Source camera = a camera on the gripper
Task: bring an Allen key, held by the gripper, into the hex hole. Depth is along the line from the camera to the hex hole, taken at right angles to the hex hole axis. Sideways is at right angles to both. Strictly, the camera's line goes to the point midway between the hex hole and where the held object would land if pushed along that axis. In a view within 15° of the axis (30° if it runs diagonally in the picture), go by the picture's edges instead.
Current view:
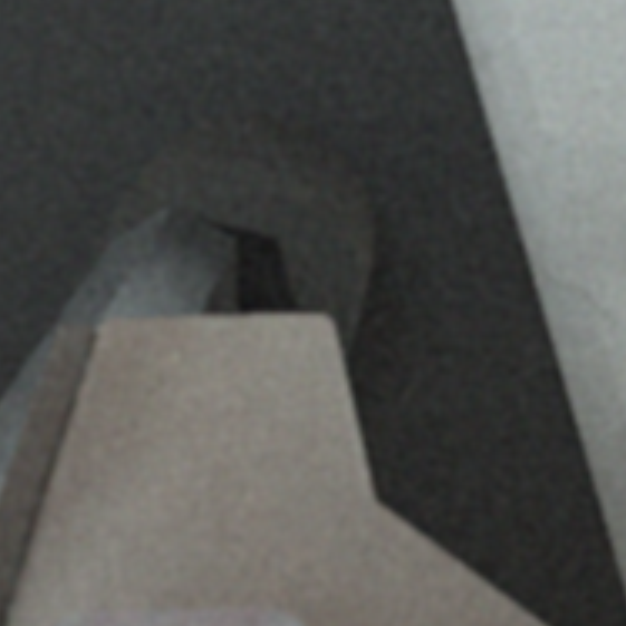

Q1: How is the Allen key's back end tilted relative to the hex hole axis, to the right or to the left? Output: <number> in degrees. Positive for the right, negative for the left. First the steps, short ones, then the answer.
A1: Tip at [175, 273]
10 mm back along its center line: [139, 339]
If it were straight, that would be at [140, 341]
The difference has a component of 2.7 px to the left
At about 20.29 px/mm, that's 2.7 / 20.29 = 0.1 mm
Its back end leans asin(0.1 / 10) = 1° that way, so its tip points to the right
Final answer: -1
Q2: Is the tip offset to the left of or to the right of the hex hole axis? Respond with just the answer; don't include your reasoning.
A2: left
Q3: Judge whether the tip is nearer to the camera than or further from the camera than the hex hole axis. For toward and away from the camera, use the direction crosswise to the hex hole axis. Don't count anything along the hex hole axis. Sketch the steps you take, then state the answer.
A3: Tip at [175, 273], hex hole at [224, 294]
Gap along the axis ≈ 3.1 mm
Pushed straight in, it lands at [185, 254]
Its miss has a component of 20.3 px nearer to the camera
Scale that way ≈ 17.8 px/mm
Offset = 20.3 / 17.8 = 1.1 mm
Final answer: nearer
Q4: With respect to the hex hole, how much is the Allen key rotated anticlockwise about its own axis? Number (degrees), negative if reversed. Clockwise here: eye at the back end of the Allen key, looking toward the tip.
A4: -15
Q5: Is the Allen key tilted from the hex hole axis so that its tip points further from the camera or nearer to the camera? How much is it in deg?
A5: 0°
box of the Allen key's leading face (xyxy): [121, 215, 229, 331]
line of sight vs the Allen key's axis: 20°
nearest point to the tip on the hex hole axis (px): [216, 314]
